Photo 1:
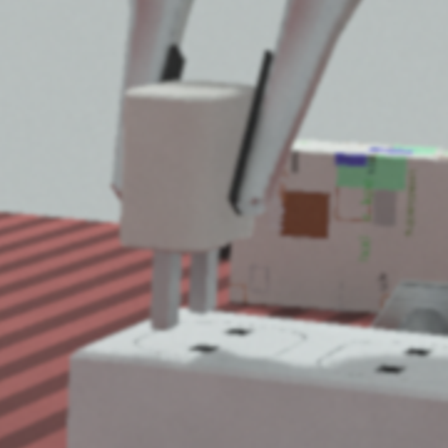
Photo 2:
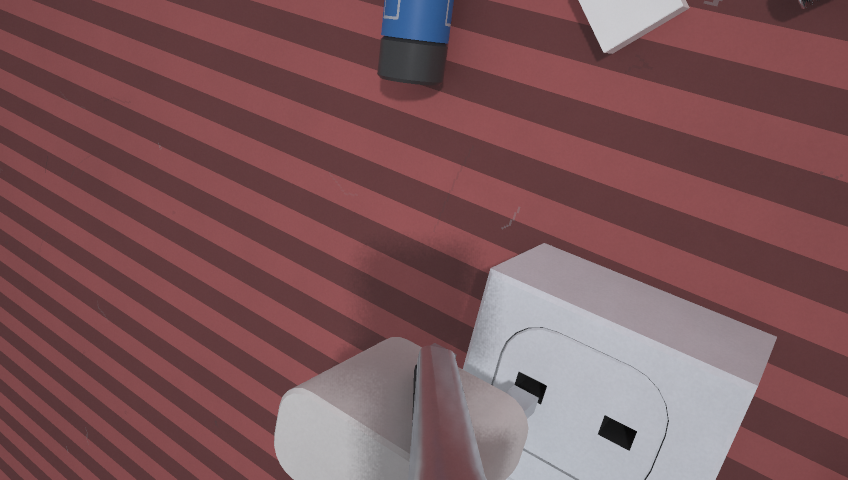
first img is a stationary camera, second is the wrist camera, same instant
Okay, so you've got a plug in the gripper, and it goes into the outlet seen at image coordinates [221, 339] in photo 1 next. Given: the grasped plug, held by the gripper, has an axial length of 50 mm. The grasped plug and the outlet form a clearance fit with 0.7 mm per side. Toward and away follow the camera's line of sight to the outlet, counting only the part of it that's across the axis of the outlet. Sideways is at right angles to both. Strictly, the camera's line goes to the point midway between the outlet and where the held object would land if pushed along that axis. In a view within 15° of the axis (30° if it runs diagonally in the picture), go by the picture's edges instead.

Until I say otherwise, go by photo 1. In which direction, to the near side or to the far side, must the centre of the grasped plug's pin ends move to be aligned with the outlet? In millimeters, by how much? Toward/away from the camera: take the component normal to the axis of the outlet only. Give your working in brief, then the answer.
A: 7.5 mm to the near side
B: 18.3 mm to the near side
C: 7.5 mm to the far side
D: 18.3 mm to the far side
Photo 1: tip at (183, 320), outlet at (221, 339)
Photo 2: tip at (483, 375), outlet at (572, 409)
Let g be the gap along the axis, d the offset away from photo 1's camera, and s the offset to the right in photo 1
s ≈ -8.4 mm
In photo 1 it looks 3.8 mm out along the axis: 0.98 g + 0.19 d = 3.8
In photo 2 it looks -19.5 mm across the axis (right is positive): 0.77 d + 0.64 s = -19.5
Solving: g = 7.4 mm, d = -18.3 mm
Answer: D

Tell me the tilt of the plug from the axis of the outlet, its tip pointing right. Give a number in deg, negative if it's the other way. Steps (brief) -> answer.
Tip at (183, 320)
30 mm back along its center line: (189, 180)
If it were straight, that would be at (189, 180)
The difference has a component of 0.6 px right
At about 4.72 px/mm, that's 0.6 / 4.72 = 0.1 mm
Its tail end leans asin(0.1 / 30) = 0° that way
Answer: 0

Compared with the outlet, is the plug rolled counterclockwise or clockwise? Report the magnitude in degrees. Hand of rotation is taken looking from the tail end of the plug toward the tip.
1° clockwise

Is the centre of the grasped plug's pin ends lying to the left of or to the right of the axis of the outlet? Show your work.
Tip at (183, 320), outlet at (221, 339)
Gap along the axis ≈ 7.5 mm
Pushed straight in, it lands at (182, 354)
Its miss has a component of 38.5 px left
Scale that way ≈ 4.61 px/mm
Offset = 38.5 / 4.61 = 8.4 mm
Answer: Left
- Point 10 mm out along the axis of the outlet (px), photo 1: (223, 295)
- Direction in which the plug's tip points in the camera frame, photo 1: [-0.04, 1.00, 0.09]
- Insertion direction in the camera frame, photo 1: [-0.04, 1.00, 0.08]
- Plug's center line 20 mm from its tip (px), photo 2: (439, 408)
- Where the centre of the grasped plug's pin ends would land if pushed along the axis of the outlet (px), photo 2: (497, 365)

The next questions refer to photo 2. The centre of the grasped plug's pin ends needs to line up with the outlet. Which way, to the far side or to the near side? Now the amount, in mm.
7.4 mm to the near side

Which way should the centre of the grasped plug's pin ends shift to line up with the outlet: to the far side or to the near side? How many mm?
7.4 mm to the near side
